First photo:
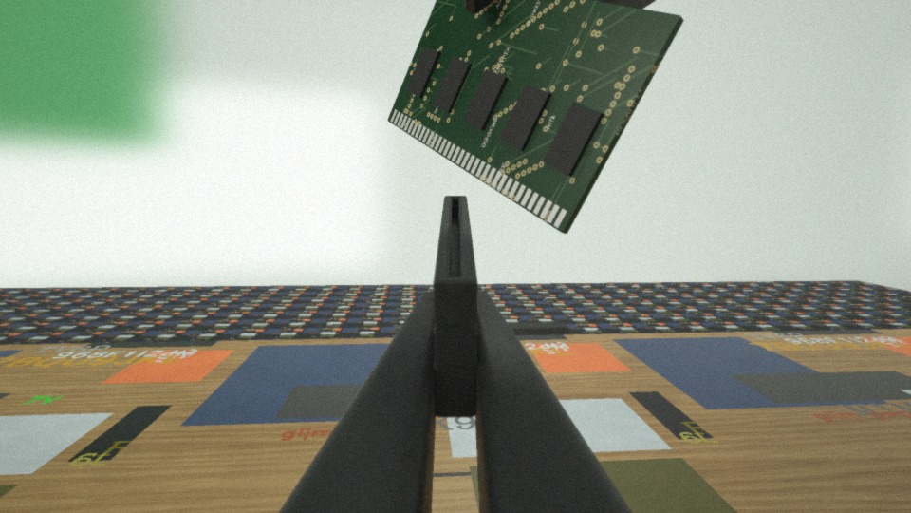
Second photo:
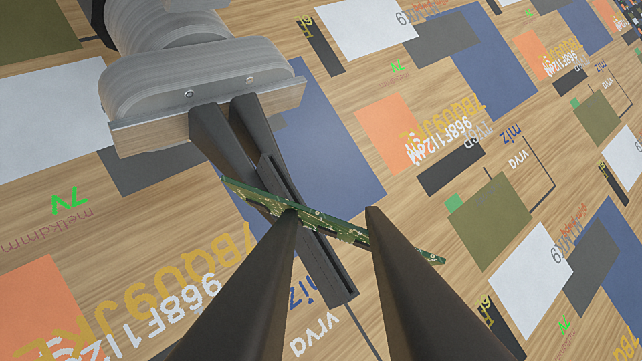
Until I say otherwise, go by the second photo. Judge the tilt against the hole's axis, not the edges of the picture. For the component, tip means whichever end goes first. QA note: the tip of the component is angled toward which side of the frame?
Right
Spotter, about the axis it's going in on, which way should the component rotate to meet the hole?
Clockwise
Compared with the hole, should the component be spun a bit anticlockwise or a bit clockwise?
clockwise
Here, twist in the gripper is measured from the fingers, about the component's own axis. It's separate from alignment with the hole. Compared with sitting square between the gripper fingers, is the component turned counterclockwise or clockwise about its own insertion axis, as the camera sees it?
Clockwise
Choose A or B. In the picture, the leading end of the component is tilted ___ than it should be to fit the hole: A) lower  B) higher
B
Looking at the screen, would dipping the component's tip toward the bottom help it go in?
Yes
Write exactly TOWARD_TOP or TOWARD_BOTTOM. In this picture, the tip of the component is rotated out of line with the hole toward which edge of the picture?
TOWARD_TOP
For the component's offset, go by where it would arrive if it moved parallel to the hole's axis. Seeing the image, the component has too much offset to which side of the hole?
The right
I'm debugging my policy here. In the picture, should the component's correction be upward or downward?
Upward
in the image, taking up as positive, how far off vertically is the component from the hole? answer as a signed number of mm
-10 mm
